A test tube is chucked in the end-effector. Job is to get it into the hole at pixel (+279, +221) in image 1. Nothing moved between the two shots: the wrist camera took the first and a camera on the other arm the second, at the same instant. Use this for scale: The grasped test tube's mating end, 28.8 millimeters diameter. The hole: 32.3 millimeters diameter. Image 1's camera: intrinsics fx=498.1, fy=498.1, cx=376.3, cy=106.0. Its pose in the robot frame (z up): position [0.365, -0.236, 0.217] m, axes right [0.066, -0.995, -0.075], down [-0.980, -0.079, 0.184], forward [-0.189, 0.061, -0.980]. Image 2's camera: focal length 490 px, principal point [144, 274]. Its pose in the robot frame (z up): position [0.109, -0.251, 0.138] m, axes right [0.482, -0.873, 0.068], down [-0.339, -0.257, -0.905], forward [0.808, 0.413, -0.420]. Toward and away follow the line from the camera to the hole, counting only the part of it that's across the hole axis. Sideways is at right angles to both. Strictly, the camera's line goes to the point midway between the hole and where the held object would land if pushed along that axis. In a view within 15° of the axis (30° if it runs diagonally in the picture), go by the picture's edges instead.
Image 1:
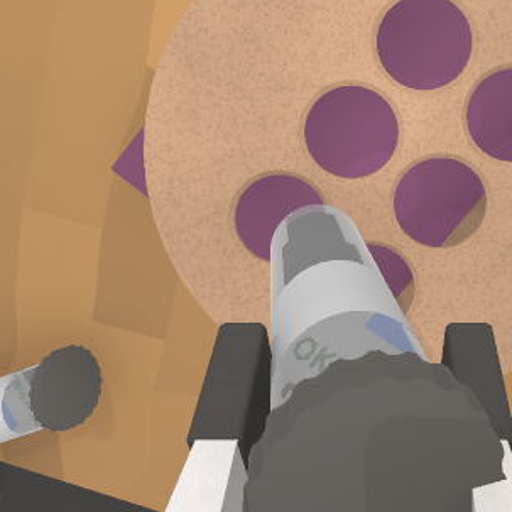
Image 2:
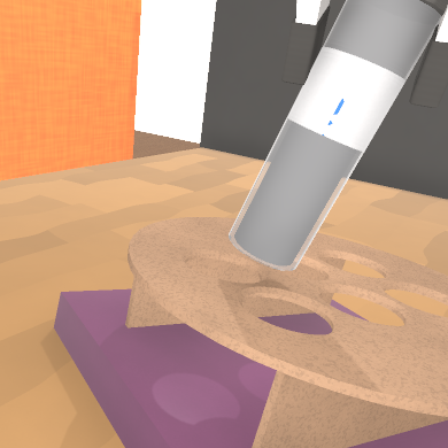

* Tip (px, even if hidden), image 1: [315, 247]
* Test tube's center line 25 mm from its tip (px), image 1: [324, 279]
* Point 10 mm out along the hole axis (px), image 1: [273, 231]
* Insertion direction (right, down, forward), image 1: [0.00, -0.09, 1.00]
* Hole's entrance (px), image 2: [224, 264]
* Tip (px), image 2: [261, 252]
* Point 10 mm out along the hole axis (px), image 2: [230, 242]
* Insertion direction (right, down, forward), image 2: [-0.17, 0.91, 0.37]
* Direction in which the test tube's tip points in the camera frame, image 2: [-0.36, 0.83, 0.41]
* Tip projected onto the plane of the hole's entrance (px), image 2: [253, 278]
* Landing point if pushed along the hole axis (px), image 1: [319, 235]
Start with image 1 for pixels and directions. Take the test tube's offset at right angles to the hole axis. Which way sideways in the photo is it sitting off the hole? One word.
right
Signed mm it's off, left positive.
-14.5 mm
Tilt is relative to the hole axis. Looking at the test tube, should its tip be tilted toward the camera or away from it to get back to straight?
toward
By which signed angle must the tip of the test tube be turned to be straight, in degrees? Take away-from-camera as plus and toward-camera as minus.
-6°
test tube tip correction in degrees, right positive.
11
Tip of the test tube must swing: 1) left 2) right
2
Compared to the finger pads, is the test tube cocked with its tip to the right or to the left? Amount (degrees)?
Left, 12°
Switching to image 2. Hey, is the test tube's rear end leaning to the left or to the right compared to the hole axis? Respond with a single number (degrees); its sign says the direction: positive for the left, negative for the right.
-12
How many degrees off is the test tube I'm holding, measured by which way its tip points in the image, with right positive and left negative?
-12°
